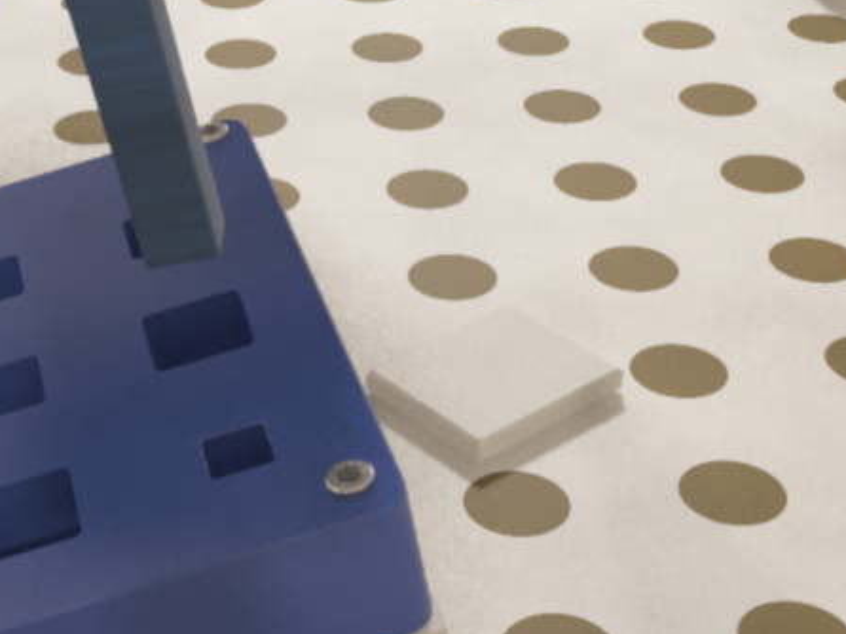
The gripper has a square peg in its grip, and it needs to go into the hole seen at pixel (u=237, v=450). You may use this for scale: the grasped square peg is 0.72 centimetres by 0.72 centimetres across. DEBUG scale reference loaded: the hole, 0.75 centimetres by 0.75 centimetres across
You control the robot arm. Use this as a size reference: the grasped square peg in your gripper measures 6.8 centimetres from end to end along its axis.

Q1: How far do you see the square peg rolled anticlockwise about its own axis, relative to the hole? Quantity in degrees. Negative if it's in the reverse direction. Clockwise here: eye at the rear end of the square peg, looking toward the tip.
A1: -14
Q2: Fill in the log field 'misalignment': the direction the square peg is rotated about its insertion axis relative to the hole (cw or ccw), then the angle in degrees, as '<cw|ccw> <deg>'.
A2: cw 14
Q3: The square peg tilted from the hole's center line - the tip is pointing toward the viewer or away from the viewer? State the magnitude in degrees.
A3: 1° toward
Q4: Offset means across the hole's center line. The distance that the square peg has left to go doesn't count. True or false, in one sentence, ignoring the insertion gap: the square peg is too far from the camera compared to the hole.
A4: False, it is not too far from the camera.
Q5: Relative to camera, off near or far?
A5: Near
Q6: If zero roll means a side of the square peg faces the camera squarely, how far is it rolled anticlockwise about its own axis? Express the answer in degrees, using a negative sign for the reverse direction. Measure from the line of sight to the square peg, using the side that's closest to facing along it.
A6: -13
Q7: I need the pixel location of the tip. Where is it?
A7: (185, 243)
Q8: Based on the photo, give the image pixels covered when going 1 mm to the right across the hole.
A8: 9.0
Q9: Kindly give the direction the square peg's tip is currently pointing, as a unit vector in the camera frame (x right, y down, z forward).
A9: [0.23, 0.77, 0.59]
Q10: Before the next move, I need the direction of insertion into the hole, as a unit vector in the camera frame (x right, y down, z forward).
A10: [0.22, 0.76, 0.61]
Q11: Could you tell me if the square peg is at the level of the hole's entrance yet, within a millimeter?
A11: No
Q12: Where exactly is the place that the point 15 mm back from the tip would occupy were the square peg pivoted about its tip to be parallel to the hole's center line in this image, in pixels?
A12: (146, 105)
